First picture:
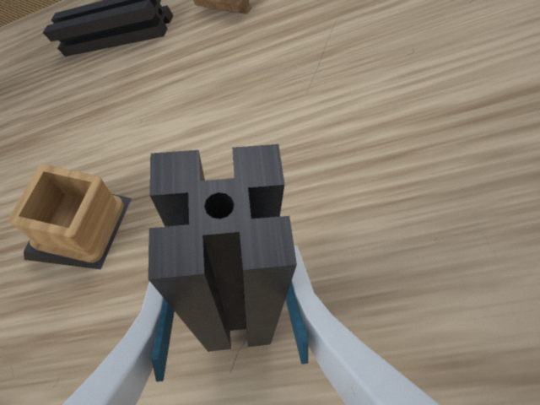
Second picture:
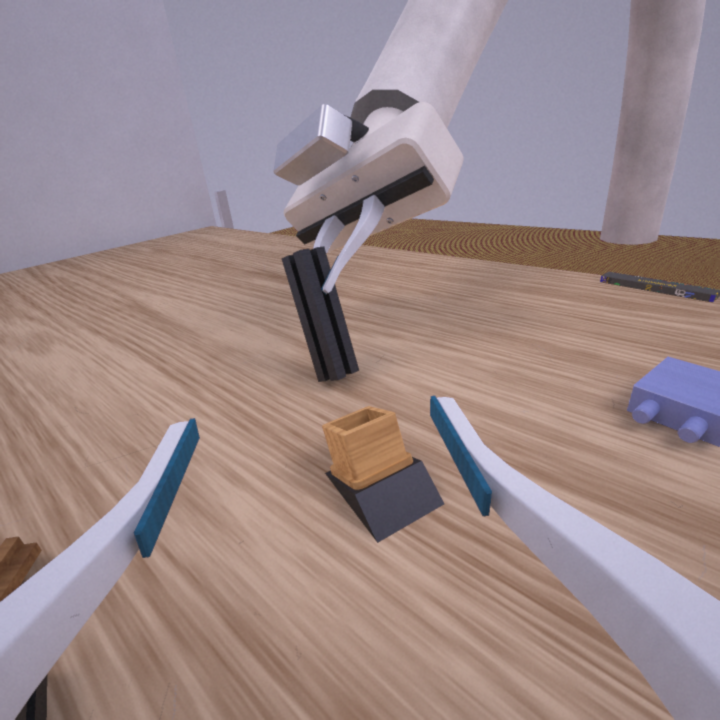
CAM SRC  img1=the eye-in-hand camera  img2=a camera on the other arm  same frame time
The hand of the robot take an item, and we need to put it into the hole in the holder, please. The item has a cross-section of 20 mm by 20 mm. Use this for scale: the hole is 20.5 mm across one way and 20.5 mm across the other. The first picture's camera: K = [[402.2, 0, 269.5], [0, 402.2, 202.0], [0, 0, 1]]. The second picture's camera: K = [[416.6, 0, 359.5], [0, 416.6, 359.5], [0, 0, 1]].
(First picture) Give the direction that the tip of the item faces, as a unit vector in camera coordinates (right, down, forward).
[-0.04, 0.45, 0.89]
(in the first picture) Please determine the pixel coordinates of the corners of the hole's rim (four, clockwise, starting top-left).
[43, 171], [91, 182], [69, 228], [18, 216]
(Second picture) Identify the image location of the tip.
[338, 376]
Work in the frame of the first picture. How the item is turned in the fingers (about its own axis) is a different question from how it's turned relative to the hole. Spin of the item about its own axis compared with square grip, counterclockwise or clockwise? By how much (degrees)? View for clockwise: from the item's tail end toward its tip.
0°
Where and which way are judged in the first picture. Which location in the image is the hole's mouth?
[55, 198]
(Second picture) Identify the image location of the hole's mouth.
[357, 419]
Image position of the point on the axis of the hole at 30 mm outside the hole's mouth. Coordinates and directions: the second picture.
[339, 356]
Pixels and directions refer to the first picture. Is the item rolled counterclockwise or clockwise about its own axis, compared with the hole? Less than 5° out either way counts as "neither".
counterclockwise
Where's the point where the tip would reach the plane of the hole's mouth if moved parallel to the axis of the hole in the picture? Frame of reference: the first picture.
[237, 320]
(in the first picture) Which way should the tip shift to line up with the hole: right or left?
left
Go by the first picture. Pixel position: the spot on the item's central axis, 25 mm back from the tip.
[234, 298]
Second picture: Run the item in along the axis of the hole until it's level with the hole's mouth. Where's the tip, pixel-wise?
[341, 386]
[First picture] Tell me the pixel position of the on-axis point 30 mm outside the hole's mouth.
[15, 156]
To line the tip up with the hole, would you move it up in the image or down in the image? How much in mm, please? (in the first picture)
45.5 mm up
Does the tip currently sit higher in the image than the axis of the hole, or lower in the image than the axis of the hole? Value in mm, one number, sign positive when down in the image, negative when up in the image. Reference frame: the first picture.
45.5
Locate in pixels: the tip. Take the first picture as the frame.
[237, 316]
